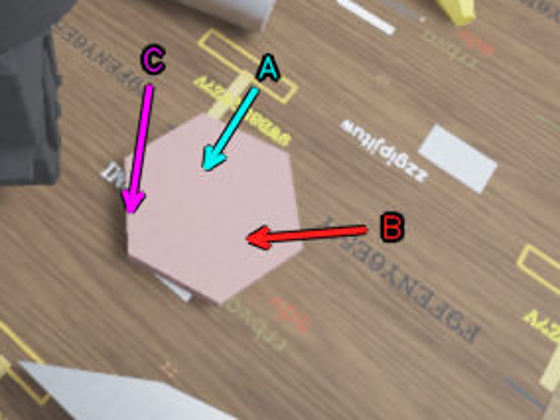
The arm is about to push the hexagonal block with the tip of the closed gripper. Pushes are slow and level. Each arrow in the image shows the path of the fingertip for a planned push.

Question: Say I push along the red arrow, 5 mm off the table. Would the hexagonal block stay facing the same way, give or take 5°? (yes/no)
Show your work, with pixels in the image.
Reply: The push goes from (364, 230) to (250, 239).
In the image, it goes mostly left.
The center of mass is at (209, 205).
The push's line passes below the center of mass.
Pushing left, below the center of mass, turns it clockwise.
Answer: no
